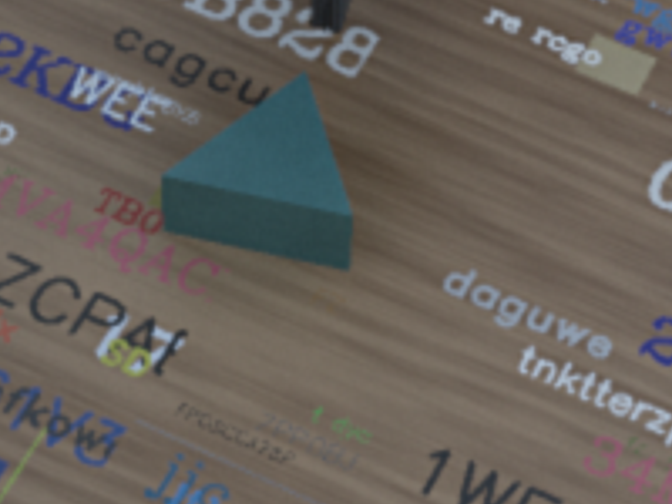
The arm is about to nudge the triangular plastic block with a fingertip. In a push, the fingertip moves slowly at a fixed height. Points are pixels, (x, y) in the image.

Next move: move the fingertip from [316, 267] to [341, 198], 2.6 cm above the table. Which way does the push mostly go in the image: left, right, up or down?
up

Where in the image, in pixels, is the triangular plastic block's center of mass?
[272, 181]

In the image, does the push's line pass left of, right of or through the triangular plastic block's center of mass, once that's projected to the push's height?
Right of it

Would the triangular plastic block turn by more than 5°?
Yes.
